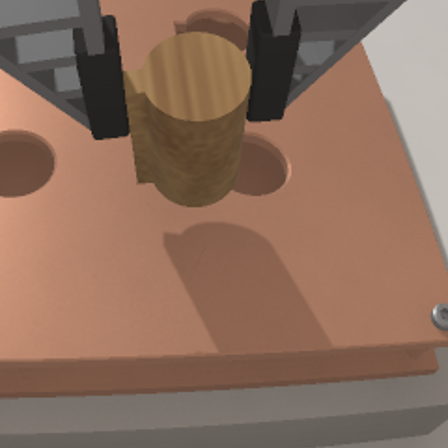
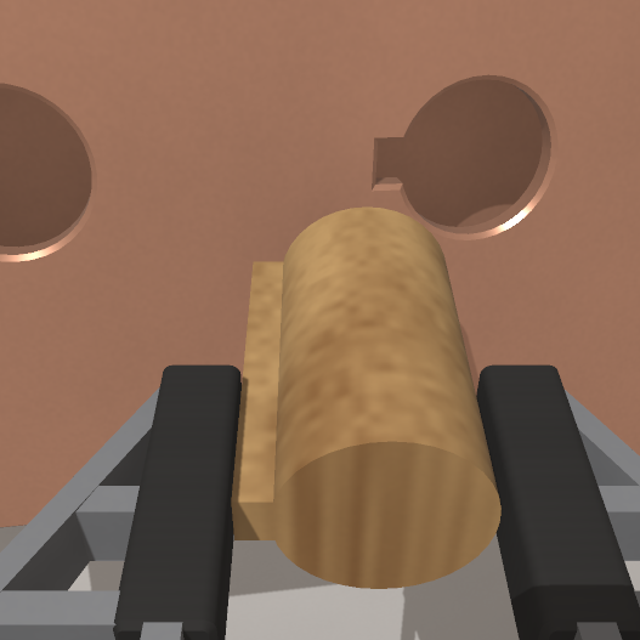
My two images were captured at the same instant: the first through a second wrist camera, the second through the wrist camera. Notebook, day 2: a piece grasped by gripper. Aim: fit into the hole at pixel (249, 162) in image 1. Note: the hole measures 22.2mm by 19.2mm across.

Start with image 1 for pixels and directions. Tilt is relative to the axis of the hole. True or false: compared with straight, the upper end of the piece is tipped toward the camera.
True
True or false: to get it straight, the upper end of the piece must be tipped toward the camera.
False
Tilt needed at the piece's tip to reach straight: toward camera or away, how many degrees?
Toward, 14°
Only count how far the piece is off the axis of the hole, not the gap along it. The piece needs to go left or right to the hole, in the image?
Right
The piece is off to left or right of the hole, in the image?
Left
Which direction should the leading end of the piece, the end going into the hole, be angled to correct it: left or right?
left
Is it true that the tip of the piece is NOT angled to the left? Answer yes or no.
yes
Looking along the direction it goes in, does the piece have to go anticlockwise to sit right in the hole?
No
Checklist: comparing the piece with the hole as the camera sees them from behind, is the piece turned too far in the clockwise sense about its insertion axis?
No
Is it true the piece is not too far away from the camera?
Yes
